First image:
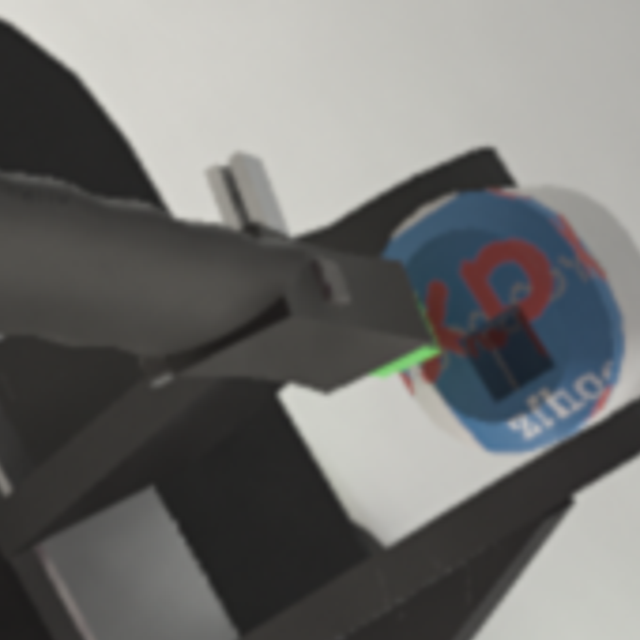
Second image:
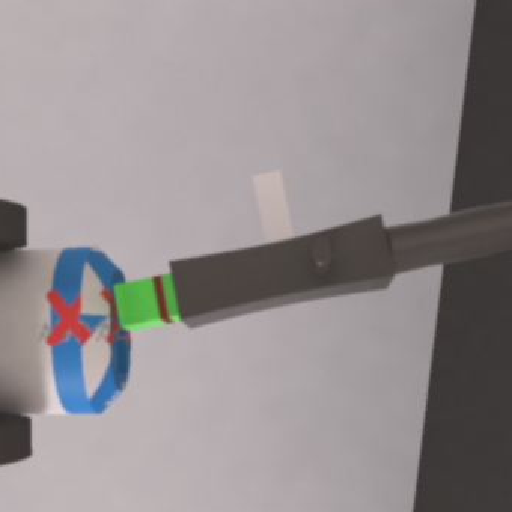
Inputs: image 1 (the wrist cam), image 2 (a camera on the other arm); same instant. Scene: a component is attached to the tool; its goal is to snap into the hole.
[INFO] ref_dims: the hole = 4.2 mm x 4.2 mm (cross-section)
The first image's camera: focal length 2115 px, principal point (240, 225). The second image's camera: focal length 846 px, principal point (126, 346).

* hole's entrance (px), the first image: (506, 353)
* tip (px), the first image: (402, 335)
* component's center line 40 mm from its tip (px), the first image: (9, 259)
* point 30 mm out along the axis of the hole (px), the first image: (309, 421)
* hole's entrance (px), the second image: (122, 352)
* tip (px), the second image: (121, 308)
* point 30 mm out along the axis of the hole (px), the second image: (463, 347)
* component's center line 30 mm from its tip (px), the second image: (477, 233)
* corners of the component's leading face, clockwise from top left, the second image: (113, 285), (122, 291), (129, 331), (120, 327)
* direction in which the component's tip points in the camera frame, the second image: [-0.96, 0.20, 0.19]
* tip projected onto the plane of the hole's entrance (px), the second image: (110, 309)
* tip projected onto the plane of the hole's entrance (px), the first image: (407, 333)

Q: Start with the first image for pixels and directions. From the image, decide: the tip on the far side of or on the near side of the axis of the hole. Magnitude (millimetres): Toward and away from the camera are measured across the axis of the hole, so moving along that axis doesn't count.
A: far side, 5.3 mm

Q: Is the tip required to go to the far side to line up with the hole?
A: no

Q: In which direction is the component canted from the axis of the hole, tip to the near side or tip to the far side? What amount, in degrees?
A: near side, 1°

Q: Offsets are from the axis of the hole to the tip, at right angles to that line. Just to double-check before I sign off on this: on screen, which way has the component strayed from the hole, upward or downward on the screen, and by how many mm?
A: Upward, 2.7 mm

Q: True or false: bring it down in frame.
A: True

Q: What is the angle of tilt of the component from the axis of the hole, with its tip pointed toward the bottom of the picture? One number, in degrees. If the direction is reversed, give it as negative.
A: 10

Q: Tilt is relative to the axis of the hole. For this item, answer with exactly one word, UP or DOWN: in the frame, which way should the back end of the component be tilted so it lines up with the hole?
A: DOWN

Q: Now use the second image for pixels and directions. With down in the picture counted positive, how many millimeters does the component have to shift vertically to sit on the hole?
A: 4.0 mm

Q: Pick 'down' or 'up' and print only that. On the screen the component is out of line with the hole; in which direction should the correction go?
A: down
